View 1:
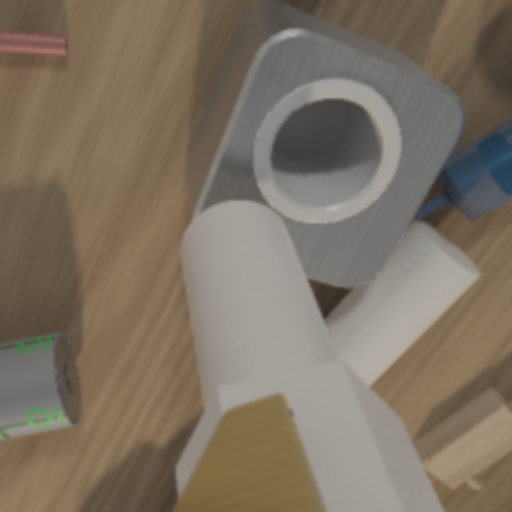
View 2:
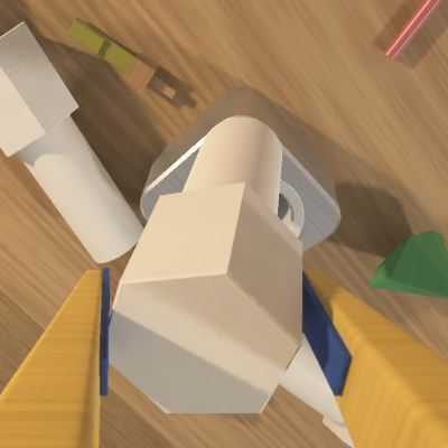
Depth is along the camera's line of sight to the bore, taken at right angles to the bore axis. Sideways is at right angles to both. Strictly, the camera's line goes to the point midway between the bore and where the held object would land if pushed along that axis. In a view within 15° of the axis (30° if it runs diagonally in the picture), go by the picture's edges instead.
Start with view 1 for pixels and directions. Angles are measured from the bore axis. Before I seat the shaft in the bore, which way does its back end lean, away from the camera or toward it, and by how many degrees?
Away from the camera, by 5 degrees.

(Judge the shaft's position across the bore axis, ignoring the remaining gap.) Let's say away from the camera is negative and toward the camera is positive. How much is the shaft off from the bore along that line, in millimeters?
-7 mm

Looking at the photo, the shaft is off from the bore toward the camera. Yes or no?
No

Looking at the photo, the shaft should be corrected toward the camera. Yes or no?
Yes

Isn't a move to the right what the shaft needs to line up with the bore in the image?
Yes

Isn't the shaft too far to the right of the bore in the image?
No
